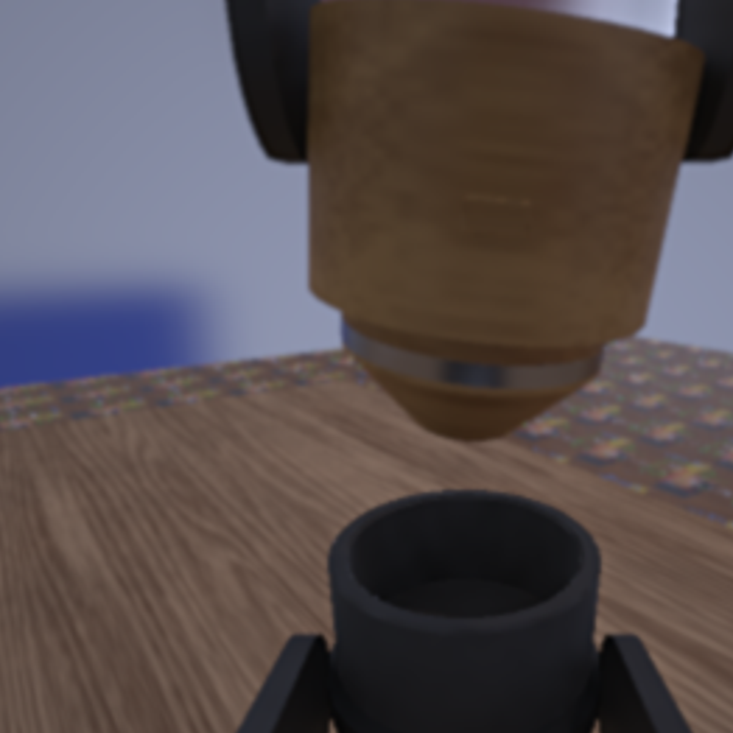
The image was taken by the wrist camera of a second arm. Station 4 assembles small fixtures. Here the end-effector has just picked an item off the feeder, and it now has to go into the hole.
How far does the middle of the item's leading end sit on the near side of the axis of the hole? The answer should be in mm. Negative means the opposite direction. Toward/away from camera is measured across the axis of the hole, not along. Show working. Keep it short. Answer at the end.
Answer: Leading end at (464, 420), hole at (464, 545)
Gap along the axis ≈ 16.7 mm
Pushed straight in, it lands at (464, 546)
Its miss has a component of 0.5 px to the near side
Scale that way ≈ 4.07 px/mm
Offset = 0.5 / 4.07 = 0.1 mm
Answer: 0.1
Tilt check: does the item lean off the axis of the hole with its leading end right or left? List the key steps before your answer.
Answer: Leading end at (464, 420)
30 mm back along its center line: (497, 127)
If it were straight, that would be at (463, 126)
The difference has a component of 32.7 px right
At about 10.5 px/mm, that's 32.7 / 10.5 = 3.1 mm
Its rear end leans asin(3.1 / 30) = 6° that way, so its leading end points left
Answer: Left
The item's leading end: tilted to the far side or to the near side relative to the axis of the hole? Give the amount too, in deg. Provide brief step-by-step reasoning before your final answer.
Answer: If it were straight, the item would be seen about 71° from end-on
It's seen about 67° from end-on
Its rear end leans 71 - 67 = 4° to the near side, so its leading end points to the far side
Answer: 4 degrees to the far side
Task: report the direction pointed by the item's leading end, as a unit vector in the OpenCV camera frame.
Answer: [-0.10, 0.88, 0.45]
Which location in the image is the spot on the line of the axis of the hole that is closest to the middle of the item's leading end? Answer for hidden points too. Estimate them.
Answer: (464, 419)
